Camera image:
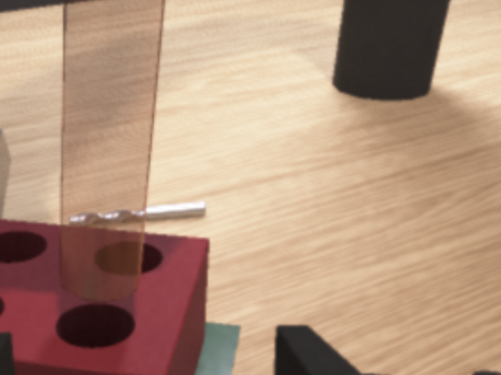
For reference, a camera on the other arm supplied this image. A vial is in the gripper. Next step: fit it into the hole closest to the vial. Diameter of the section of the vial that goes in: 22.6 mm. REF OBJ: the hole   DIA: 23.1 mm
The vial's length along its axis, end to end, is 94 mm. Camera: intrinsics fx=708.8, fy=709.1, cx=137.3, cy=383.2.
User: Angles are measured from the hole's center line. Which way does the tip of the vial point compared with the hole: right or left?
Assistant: Left
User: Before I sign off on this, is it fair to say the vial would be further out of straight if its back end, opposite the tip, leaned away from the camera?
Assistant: Yes
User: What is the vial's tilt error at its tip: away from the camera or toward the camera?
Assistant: The tip is off by 2° toward the camera.
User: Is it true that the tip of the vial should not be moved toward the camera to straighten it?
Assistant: Yes
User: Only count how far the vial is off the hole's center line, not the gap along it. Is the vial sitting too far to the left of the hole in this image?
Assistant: No
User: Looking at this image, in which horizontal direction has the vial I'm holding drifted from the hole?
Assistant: To the right.
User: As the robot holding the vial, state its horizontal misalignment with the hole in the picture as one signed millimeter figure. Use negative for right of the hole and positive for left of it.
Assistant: -1.8 mm
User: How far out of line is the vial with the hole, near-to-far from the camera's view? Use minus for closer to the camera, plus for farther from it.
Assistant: +3.4 mm
